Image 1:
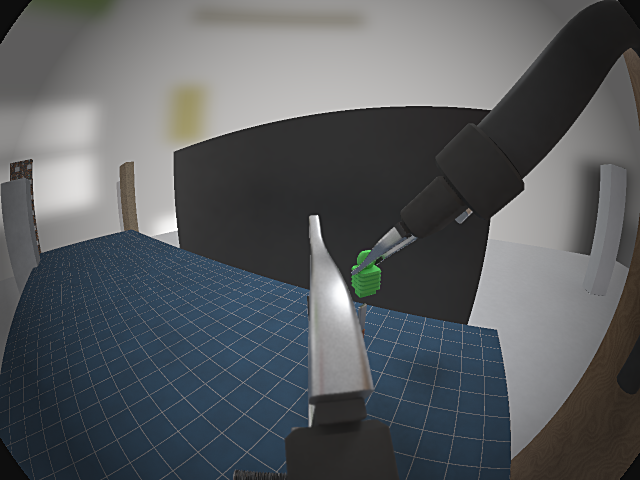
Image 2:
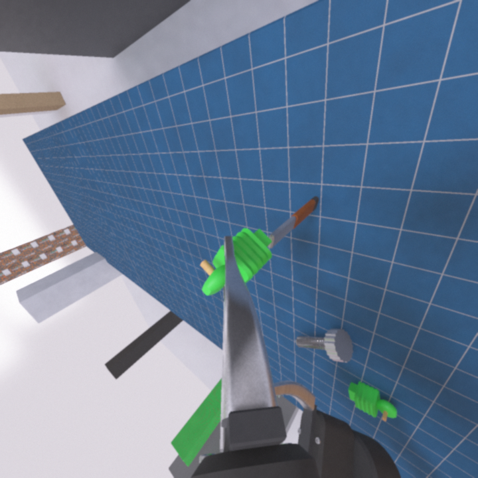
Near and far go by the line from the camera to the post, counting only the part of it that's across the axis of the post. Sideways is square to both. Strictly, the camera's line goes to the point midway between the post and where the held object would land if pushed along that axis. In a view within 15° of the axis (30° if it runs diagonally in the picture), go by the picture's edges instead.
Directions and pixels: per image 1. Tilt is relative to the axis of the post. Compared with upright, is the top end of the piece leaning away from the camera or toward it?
toward
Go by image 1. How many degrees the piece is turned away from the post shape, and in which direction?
24.8° clockwise
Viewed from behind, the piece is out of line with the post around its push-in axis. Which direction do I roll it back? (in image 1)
Counterclockwise
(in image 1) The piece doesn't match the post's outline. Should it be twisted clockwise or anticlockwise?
anticlockwise
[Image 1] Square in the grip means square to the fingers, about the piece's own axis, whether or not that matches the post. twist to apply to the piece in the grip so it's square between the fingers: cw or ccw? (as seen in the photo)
ccw
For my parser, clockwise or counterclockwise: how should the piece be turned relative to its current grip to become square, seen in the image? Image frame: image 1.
counterclockwise
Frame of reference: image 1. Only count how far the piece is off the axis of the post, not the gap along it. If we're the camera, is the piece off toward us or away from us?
away from us
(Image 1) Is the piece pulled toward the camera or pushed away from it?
pushed
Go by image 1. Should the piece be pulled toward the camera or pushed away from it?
pulled
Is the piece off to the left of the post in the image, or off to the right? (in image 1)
It's off to the right.
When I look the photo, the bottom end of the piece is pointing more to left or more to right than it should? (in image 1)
right
